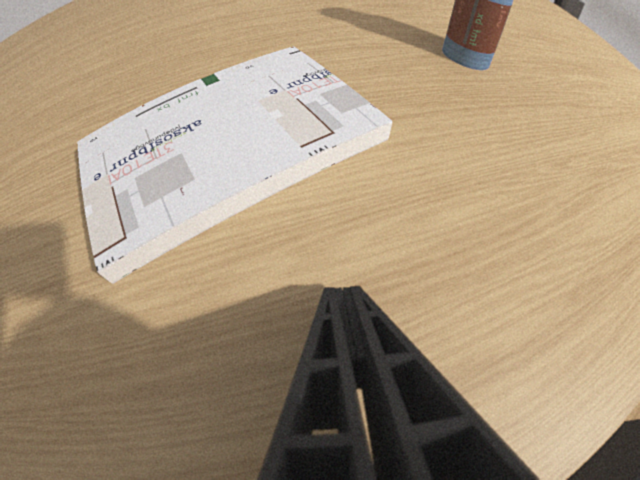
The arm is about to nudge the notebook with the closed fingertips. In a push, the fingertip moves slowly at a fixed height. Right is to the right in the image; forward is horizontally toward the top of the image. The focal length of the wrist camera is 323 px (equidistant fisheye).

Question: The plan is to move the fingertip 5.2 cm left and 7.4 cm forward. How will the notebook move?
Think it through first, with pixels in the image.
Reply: The push goes from (341, 301) to (222, 142).
In the image, it goes mostly up.
The center of mass is at (215, 132).
The push's line passes through the center of mass.
Pushing up, through the center of mass, slides it with almost no turn.
Answer: It slides along with almost no turn.
